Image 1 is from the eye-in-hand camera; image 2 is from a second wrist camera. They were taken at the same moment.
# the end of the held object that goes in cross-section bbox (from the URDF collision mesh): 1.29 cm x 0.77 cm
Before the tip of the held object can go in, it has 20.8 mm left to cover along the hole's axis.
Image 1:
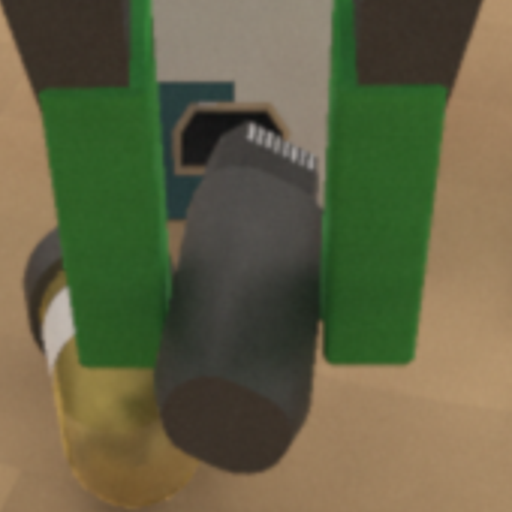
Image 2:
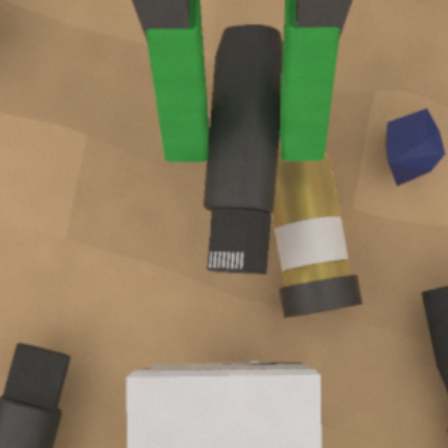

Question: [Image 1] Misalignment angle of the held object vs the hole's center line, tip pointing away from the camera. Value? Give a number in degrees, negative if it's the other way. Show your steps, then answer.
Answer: Tip at (268,164)
50 mm back along its center line: (230,403)
If it were straight, that would be at (275,404)
The difference has a component of 0.5 px towards the camera
At about 8.4 px/mm, that's 0.5 / 8.4 = 0.1 mm
Its back end leans asin(0.1 / 50) = 0° that way
Final answer: 0
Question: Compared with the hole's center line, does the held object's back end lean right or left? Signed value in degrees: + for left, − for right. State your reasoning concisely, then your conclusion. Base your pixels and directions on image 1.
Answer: Tip at (268,164)
50 mm back along its center line: (230,403)
If it were straight, that would be at (275,404)
The difference has a component of 45.6 px left
At about 10.04 px/mm, that's 45.6 / 10.04 = 4.5 mm
Its back end leans asin(4.5 / 50) = 5° that way, so its tip points right
Final answer: 5
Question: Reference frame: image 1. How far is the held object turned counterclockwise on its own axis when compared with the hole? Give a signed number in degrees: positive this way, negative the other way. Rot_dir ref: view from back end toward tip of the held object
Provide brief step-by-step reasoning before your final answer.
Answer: Across its tip, its midline runs from (219,139) to (316,188)
Matched to the hole, that would run from (214,162) to (322,166)
So it's rolled about 27° clockwise
Final answer: -27
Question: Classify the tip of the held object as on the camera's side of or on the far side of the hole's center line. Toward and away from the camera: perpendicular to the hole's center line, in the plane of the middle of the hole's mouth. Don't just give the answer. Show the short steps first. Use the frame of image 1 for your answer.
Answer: Image 1: tip at (268,164), hole at (231,138)
Image 2: tip at (233,272), hole at (254,363)
Let g be the gap along the axis, d the offset away from image 1's camera, and s the offset to the right in image 1
s ≈ 4.5 mm
In image 1 it looks 2.9 mm out along the axis: 0.45 g + 0.89 d - 0.02 s = 2.9
In image 2 it looks 20.6 mm out along the axis: 1.0 g + 0.03 d = 20.6
Solving: g = 20.8 mm, d = -7.2 mm
Final answer: Camera's side
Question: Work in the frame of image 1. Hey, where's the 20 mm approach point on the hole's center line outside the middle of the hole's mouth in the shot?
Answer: (231,215)
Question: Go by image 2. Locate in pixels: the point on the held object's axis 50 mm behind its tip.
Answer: (250,50)
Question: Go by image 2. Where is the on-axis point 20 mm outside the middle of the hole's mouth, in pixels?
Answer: (253,277)
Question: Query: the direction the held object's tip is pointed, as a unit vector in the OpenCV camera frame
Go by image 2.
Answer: [-0.08, 1.00, -0.02]
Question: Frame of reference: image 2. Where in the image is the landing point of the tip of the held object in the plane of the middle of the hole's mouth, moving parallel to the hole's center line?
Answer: (234,365)
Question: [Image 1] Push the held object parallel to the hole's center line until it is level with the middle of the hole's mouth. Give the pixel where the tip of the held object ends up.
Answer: (265,85)
